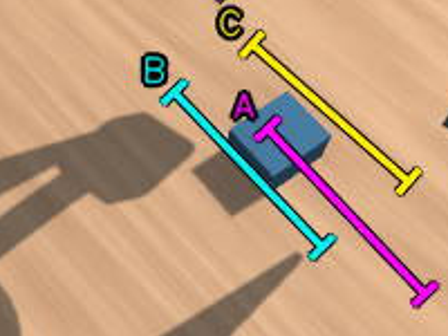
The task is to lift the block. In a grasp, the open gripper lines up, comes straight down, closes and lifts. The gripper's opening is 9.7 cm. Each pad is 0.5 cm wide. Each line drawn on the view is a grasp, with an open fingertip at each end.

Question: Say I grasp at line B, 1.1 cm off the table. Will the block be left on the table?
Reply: Yes.
